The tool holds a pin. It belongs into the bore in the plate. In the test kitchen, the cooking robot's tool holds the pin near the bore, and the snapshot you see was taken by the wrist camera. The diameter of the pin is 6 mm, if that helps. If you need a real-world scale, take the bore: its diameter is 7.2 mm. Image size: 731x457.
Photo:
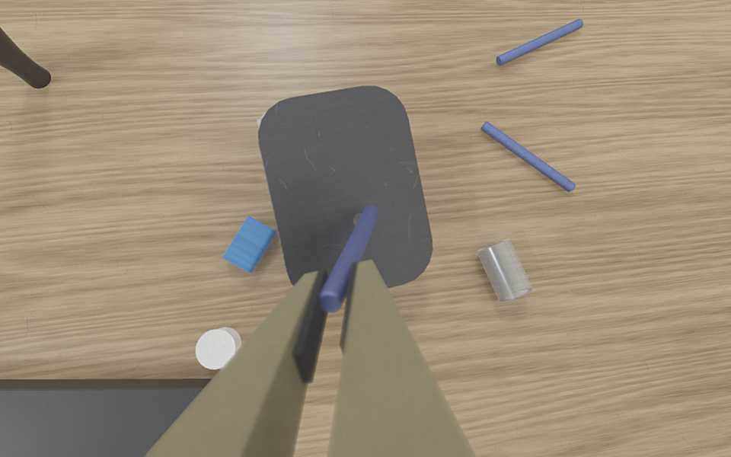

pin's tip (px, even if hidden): (371, 212)
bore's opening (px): (361, 220)
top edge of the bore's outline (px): (361, 212)
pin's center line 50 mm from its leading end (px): (342, 274)
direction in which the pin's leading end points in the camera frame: [0.18, -0.36, 0.92]
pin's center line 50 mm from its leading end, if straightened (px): (402, 211)
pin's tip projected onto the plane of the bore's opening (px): (363, 212)

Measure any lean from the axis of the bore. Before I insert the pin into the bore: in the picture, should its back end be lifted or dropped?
Lifted

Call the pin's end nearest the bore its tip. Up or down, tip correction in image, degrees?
Down 20°

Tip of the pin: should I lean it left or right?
Left.

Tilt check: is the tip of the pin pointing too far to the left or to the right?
right

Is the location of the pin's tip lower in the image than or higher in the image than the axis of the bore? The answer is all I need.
higher

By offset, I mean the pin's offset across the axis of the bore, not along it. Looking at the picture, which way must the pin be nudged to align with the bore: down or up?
Down
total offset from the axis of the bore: 4 mm
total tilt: 27 degrees
